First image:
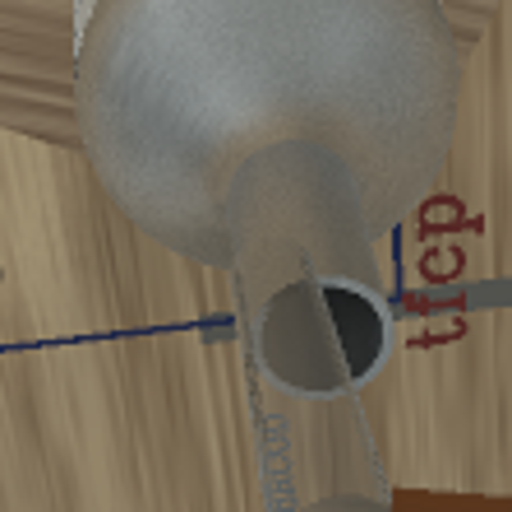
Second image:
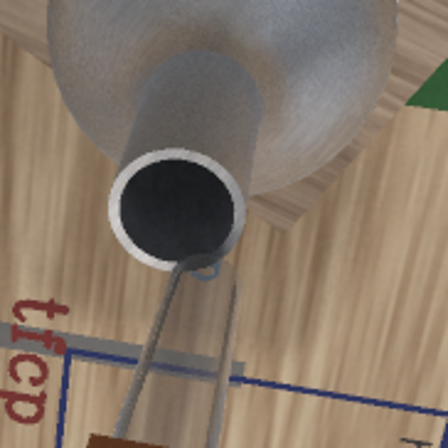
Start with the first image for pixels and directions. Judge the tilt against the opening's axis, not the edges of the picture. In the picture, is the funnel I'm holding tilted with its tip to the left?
Yes

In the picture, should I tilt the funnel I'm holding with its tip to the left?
No

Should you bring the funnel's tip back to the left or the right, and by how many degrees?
The right, 2°

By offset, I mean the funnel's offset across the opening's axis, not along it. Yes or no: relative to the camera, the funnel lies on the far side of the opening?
No

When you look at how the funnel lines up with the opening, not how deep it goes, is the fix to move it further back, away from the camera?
Yes

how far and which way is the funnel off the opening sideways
4.4 mm left

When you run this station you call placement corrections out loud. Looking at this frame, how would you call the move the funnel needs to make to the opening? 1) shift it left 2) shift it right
2
